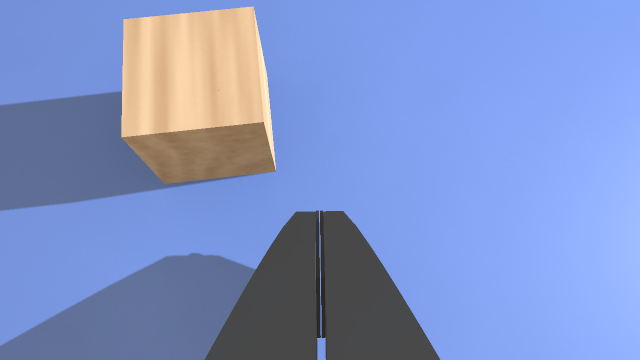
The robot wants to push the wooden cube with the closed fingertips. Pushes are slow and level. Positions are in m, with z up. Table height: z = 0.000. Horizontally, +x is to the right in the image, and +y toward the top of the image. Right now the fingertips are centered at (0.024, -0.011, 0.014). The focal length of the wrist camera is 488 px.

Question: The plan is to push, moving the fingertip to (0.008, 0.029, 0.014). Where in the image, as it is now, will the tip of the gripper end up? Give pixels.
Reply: (262, 95)

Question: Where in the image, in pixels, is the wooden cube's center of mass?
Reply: (205, 101)

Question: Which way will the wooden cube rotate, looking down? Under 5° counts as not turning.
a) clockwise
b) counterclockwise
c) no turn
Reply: b
